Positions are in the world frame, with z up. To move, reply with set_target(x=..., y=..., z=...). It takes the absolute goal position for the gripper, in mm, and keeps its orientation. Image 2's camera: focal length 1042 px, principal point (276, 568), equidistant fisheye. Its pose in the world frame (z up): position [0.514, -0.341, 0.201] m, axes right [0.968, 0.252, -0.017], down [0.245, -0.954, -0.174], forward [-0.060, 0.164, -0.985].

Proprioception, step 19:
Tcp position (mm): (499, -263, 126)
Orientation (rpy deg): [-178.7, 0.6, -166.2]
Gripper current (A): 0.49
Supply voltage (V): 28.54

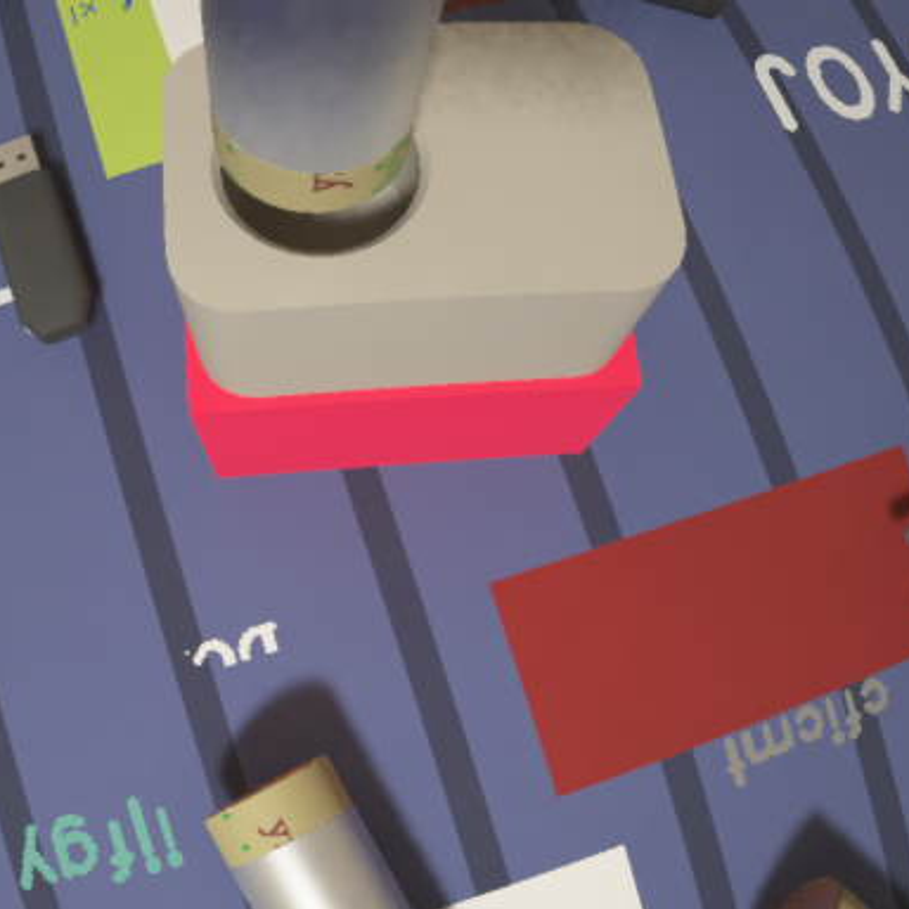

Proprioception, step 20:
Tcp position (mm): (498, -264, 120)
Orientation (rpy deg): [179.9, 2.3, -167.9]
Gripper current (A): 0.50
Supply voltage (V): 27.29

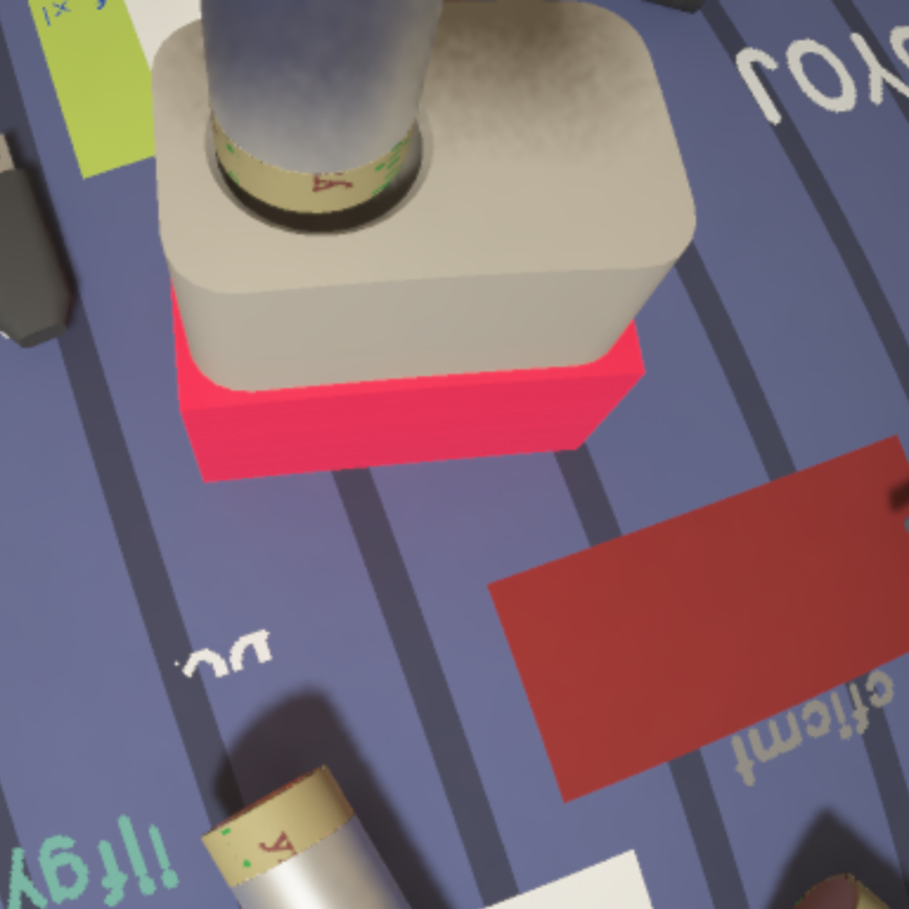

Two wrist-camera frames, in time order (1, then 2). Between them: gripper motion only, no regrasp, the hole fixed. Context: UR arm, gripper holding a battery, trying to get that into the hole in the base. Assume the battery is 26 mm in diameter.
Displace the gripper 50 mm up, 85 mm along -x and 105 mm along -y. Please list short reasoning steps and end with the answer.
Now at (498, -264, 120)
Move by (-85, -105, 50)
x: 498 - 85 = 413
y: -264 - 105 = -369
z: 120 + 50 = 170
=> set_target(x=413, y=-369, z=170)

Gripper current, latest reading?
0.50 A

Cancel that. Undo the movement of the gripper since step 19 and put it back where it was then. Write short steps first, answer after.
Now at (498, -264, 120)
Move by (1, 1, 6)
x: 498 + 1 = 499
y: -264 + 1 = -263
z: 120 + 6 = 126
=> set_target(x=499, y=-263, z=126)
